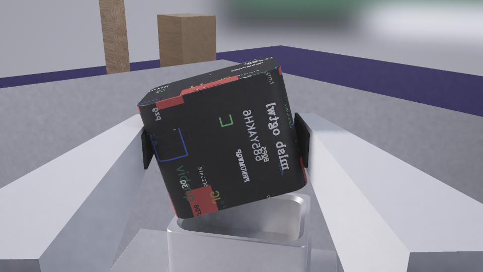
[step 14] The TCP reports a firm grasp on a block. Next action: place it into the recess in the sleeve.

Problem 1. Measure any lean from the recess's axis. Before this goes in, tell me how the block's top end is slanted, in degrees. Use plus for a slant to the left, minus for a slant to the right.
+15°
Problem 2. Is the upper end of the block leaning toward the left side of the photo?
Yes
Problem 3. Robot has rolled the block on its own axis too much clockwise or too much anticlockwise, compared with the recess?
anticlockwise
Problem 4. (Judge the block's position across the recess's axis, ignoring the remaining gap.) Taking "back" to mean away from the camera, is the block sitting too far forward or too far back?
too far forward
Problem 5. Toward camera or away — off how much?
17 mm toward the camera.
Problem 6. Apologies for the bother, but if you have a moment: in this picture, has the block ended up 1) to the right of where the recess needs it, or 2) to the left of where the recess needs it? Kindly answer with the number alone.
2
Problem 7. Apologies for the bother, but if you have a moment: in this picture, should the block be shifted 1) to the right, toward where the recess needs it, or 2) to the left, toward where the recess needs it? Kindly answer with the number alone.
1
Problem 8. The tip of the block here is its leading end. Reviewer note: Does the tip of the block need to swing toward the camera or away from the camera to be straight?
The tip needs to swing 2° away from the camera.
